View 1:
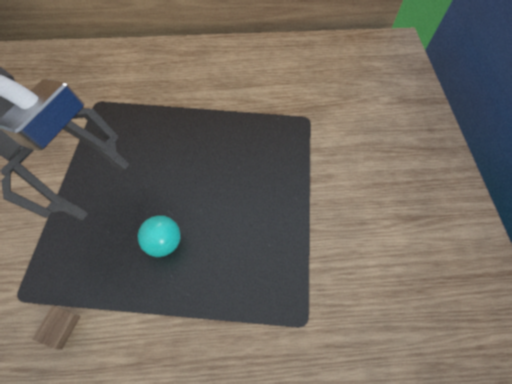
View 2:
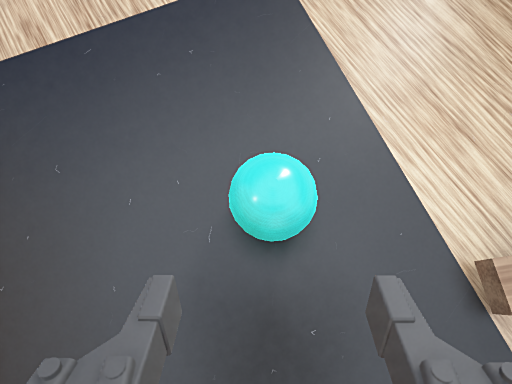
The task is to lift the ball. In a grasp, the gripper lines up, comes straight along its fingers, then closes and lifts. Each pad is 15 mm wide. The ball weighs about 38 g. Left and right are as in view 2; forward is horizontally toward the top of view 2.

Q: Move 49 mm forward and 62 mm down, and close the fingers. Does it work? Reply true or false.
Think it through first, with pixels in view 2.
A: Open fingertips: (214, 200) and (325, 199)
Their height above the table: 31 mm
Way in: clear.
The fingers overlap it by 18 mm from their tips.
Width at the pads: 46 mm
Once gripped, the pads press on it about 15° from head-on.
Weight: about 38 g
Center of mass: (272, 196)
The pads can hold that.
Answer: true

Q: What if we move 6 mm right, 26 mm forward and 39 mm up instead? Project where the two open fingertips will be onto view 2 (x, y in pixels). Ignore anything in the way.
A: (170, 172) and (438, 170)

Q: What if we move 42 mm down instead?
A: (203, 294) and (339, 294)
